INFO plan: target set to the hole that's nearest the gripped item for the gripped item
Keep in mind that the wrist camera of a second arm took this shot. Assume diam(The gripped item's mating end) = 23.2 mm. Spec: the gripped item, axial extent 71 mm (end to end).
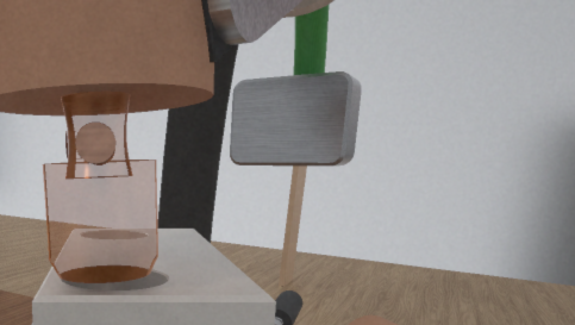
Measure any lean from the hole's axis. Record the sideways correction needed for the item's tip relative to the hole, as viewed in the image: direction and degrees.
Left, 2°
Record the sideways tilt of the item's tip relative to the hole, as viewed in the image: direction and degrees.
Right, 2°
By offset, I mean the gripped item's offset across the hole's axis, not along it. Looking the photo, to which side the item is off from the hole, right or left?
Left
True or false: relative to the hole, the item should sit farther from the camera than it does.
True
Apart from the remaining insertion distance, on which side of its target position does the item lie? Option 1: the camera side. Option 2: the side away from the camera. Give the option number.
1
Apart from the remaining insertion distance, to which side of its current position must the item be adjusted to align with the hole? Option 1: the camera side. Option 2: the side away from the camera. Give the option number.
2
